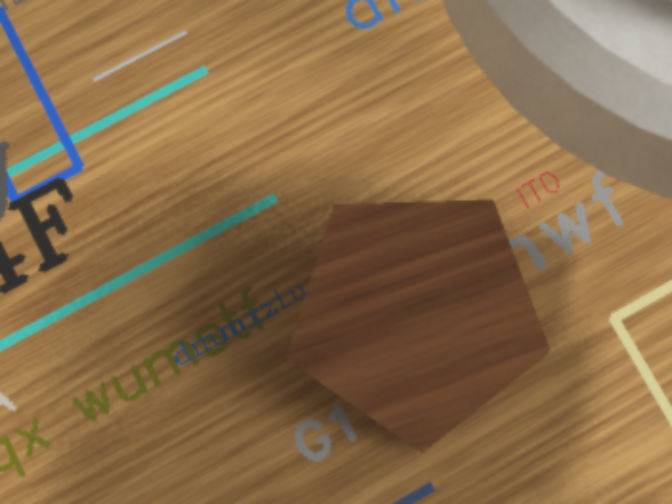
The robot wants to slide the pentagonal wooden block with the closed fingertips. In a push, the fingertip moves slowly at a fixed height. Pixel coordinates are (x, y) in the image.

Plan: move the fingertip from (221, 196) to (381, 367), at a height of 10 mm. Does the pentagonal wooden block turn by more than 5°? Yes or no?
Yes
